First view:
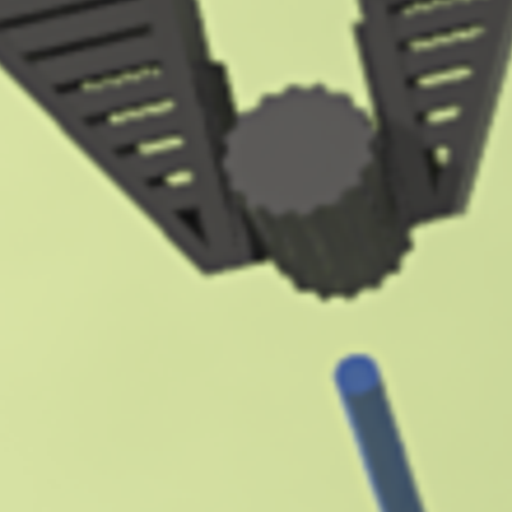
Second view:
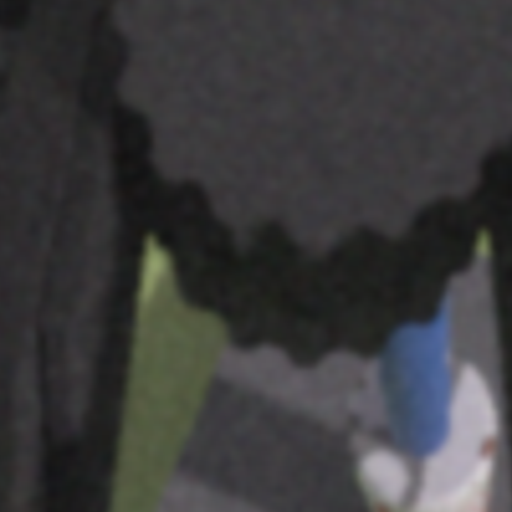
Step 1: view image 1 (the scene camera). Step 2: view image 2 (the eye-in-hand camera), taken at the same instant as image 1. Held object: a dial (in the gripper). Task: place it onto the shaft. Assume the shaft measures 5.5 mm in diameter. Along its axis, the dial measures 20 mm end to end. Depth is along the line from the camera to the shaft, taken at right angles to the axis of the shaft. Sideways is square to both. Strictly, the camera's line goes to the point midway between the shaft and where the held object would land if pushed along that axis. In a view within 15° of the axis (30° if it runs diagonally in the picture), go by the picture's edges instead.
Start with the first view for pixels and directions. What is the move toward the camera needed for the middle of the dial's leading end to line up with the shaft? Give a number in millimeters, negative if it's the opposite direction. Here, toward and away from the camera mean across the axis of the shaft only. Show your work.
Bottom at (344,236), shaft at (356,373)
Gap along the axis ≈ 26.7 mm
Pushed straight on, it lands at (383,359)
Its miss has a component of 5.1 px away from the camera
Scale that way ≈ 7.29 px/mm
Offset = 5.1 / 7.29 = 0.7 mm
So: 0.7
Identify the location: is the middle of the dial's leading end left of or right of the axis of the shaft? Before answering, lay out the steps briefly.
Bottom at (344,236), shaft at (356,373)
Gap along the axis ≈ 26.7 mm
Pushed straight on, it lands at (383,359)
Its miss has a component of 30.0 px right
Scale that way ≈ 8.73 px/mm
Offset = 30.0 / 8.73 = 3.4 mm
So: right
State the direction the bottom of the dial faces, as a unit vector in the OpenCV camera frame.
[0.08, 0.46, 0.89]
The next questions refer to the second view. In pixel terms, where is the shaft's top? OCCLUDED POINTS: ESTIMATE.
(401,278)
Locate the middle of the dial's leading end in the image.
(317,183)
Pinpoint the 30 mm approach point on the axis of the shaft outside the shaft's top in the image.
(384,139)
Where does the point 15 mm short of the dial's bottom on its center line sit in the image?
(323,70)
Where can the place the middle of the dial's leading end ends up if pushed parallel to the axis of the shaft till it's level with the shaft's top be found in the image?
(347,298)
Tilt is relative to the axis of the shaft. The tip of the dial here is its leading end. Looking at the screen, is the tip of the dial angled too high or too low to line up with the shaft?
Too low
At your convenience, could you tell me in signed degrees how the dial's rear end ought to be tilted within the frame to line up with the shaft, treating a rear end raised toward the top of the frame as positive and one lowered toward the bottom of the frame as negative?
-3°
